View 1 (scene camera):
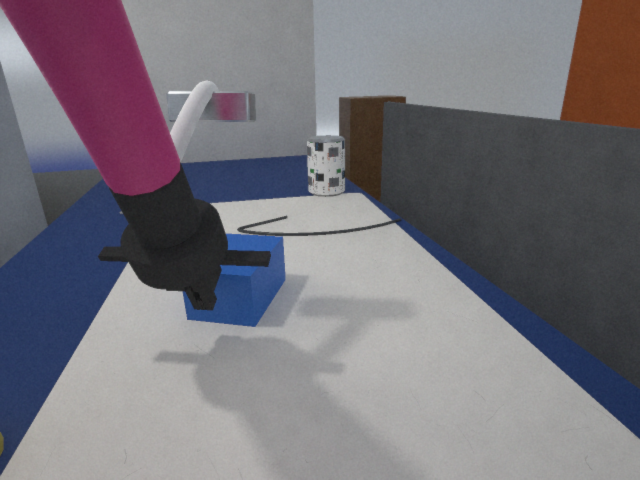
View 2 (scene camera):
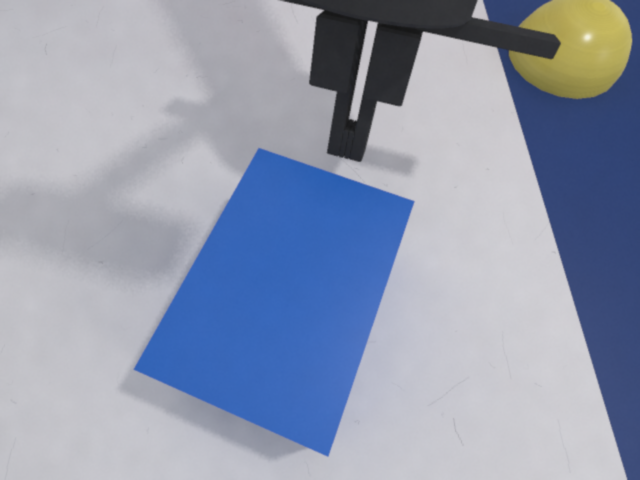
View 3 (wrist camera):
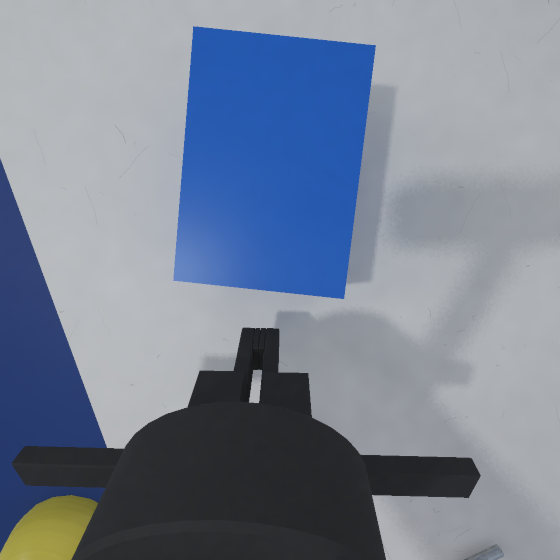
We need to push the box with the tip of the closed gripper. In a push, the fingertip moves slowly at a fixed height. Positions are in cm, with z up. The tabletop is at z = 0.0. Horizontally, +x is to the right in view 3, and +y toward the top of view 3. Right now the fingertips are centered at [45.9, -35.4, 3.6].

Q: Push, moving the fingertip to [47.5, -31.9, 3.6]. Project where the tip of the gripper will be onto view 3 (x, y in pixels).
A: [294, 265]

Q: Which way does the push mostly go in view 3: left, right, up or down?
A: up

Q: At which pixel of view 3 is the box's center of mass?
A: [273, 182]

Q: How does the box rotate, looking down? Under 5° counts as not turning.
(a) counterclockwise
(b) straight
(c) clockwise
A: a

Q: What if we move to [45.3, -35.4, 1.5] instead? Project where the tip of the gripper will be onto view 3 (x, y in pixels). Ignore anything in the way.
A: [251, 328]

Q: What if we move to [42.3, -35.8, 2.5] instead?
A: [191, 340]

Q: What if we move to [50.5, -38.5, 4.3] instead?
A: [360, 409]
